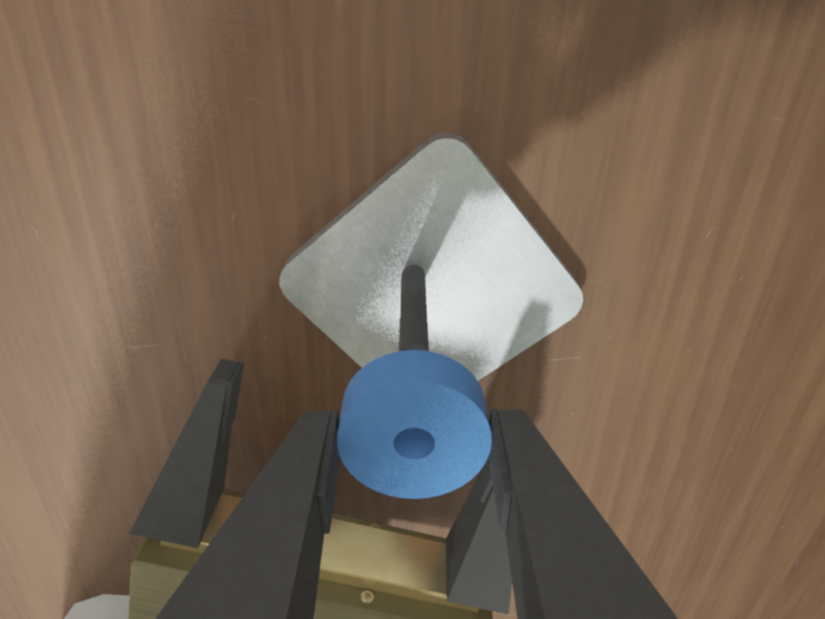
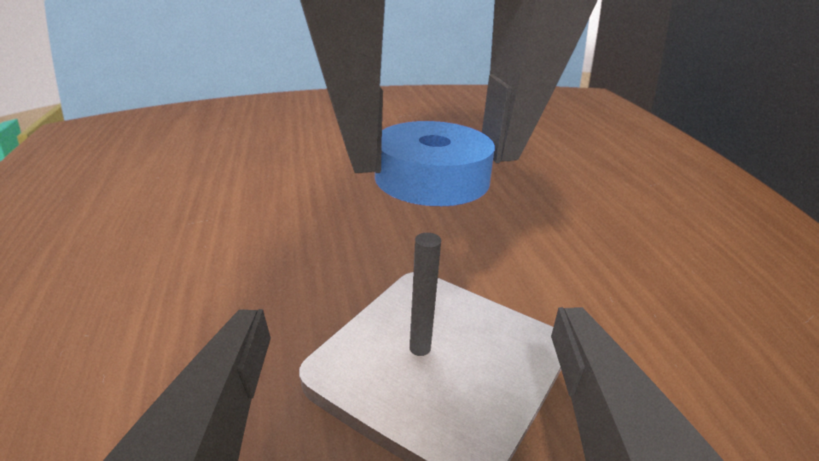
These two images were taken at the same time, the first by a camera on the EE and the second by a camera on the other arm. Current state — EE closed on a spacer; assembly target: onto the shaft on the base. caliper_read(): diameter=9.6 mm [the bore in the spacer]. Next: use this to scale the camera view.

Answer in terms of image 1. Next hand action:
It's lined up and straight, so slide it straight on.
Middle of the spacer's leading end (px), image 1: (414, 408)
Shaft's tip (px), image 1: (413, 357)
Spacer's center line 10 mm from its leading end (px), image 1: (414, 436)
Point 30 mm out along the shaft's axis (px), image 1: (414, 428)
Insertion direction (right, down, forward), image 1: [0.00, -0.49, 0.87]
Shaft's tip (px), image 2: (428, 239)
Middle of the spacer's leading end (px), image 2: (432, 178)
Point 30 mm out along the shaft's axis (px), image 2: (433, 156)
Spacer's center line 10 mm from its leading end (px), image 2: (434, 148)
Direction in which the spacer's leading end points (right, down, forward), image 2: [-0.04, 0.84, 0.54]
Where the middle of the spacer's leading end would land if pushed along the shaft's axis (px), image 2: (428, 239)
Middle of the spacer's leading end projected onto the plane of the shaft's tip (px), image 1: (413, 357)
